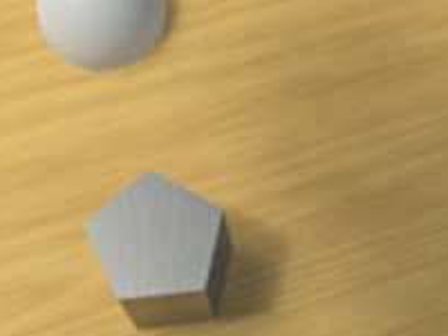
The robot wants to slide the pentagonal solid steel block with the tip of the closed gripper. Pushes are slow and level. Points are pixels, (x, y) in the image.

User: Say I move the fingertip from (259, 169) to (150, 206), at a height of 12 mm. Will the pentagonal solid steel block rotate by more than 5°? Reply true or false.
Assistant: true
